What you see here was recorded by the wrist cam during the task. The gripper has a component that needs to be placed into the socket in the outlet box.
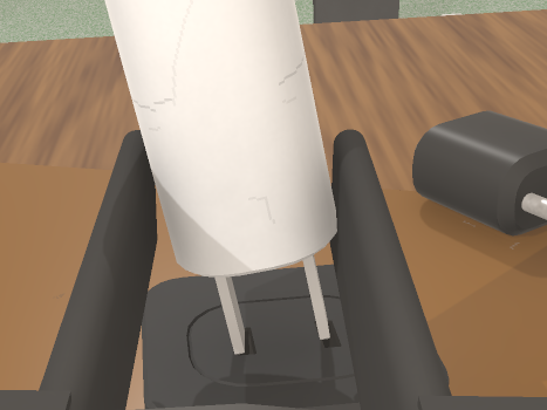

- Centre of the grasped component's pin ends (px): (281, 336)
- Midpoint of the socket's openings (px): (286, 337)
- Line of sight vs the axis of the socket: 58.1°
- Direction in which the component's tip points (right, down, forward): [0.23, 0.89, 0.38]
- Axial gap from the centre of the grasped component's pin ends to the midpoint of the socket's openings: 1.3 mm
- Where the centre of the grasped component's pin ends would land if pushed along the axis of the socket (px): (282, 344)
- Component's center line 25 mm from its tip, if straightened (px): (277, 182)
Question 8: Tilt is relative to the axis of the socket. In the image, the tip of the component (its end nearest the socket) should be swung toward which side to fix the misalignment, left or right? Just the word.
left
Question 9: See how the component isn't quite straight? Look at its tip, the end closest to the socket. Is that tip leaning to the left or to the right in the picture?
Right
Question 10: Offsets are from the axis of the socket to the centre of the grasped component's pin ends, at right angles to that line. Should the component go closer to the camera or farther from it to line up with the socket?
Farther
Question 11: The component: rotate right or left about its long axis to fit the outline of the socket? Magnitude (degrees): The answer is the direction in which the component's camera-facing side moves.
6.5° right
